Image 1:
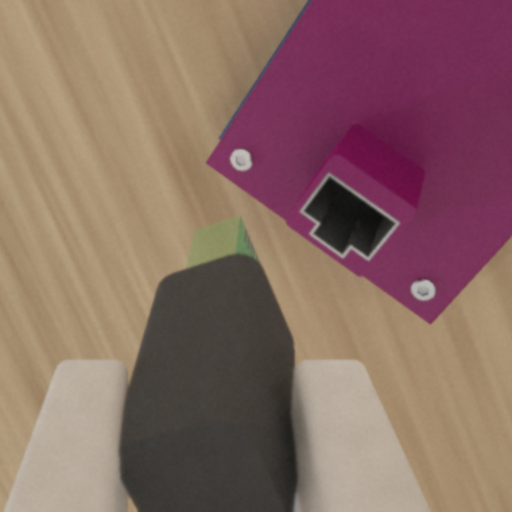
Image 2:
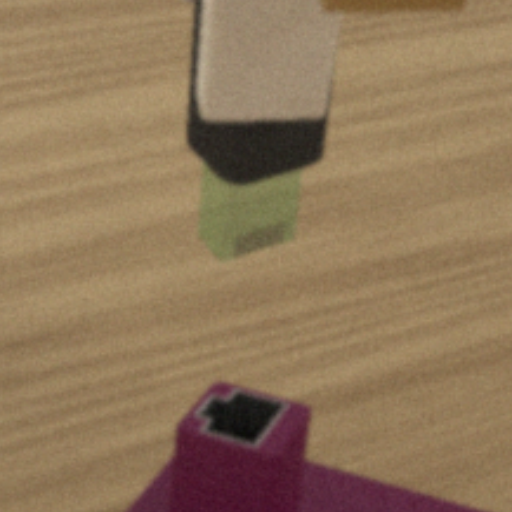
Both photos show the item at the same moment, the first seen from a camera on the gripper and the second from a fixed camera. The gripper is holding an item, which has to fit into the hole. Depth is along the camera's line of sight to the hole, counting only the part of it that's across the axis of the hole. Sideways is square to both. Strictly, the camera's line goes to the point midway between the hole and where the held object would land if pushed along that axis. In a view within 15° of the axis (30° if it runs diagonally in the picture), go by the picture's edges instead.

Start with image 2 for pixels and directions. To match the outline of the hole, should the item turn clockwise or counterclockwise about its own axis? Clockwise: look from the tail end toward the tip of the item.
Counterclockwise
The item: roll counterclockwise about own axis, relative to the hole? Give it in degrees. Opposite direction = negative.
-36.8
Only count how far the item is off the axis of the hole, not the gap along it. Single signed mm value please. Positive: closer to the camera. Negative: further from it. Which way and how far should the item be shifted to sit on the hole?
12
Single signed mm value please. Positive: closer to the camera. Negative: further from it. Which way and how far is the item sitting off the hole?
-12
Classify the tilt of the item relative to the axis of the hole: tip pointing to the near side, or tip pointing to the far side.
Far side
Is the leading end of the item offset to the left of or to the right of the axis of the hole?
Left
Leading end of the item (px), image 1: [233, 257]
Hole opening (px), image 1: [348, 217]
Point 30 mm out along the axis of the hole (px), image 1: [310, 301]
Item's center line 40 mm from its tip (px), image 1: [207, 465]
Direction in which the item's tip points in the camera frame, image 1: [0.11, -0.37, 0.92]
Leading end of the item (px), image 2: [246, 239]
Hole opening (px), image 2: [245, 417]
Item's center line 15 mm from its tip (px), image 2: [254, 150]
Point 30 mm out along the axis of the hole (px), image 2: [268, 217]
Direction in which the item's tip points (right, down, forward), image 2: [-0.08, 0.78, 0.63]
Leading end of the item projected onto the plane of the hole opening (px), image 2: [231, 372]
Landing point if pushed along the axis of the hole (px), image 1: [270, 206]
